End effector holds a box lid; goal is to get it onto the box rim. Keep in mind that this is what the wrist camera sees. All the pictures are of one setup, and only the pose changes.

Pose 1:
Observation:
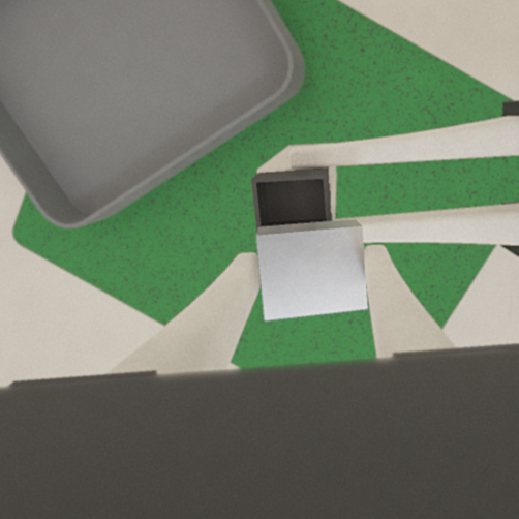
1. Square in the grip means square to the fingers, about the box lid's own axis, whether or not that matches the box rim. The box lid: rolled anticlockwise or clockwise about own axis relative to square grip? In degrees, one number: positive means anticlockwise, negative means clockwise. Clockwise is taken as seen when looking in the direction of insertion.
0.2

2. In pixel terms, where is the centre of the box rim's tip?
(292, 206)

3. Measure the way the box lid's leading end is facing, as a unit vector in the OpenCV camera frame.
[-0.18, -0.18, 0.97]

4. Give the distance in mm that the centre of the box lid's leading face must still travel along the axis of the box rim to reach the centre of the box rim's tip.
Unclear when looking along the axis: roughly 0 to 12 mm. A side view would help.

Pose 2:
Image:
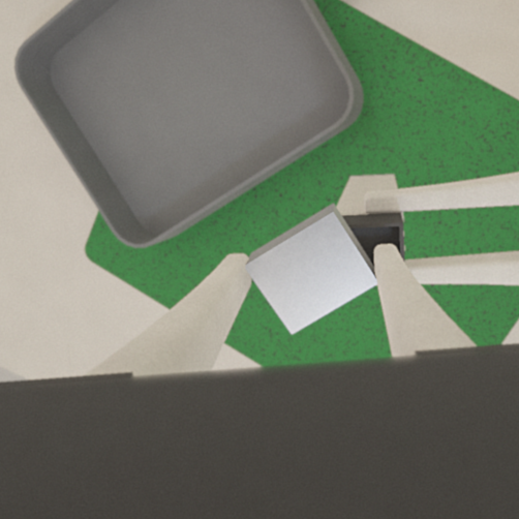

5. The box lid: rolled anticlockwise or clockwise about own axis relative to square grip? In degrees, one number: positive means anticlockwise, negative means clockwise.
28.2

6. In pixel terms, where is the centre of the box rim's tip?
(368, 251)

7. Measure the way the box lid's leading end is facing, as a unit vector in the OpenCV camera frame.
[-0.07, -0.24, 0.97]

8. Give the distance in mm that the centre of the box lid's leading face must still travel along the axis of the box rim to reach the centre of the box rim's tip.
Unclear when looking along the axis: roughly 0 to 15 mm. A side view would help.

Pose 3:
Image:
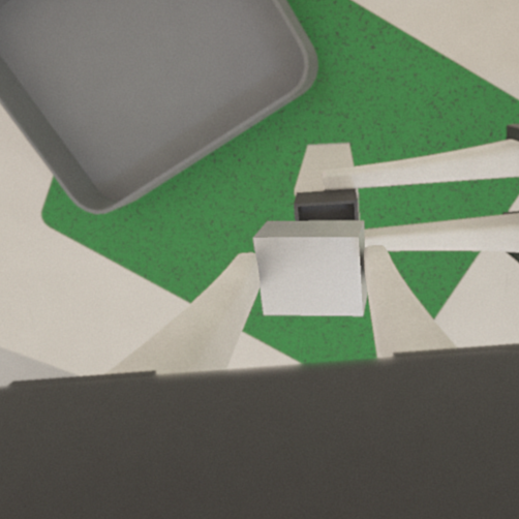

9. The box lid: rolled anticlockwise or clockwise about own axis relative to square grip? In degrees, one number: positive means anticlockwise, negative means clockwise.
0.2

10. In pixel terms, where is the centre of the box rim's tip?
(327, 226)

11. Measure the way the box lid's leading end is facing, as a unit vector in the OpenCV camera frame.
[0.09, -0.36, 0.93]

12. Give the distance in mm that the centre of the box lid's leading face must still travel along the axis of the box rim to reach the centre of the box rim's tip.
31.8 mm

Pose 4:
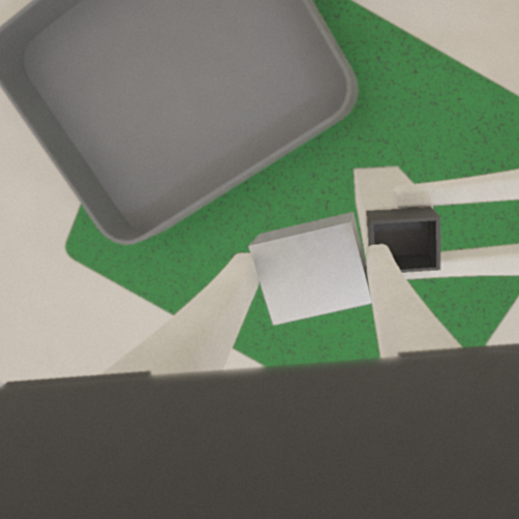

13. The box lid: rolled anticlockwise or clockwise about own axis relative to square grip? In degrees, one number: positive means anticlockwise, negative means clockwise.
10.9

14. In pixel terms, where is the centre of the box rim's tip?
(405, 246)

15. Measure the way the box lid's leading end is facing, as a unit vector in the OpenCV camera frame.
[0.01, -0.25, 0.97]

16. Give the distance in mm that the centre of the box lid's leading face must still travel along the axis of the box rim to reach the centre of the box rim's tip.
10.5 mm
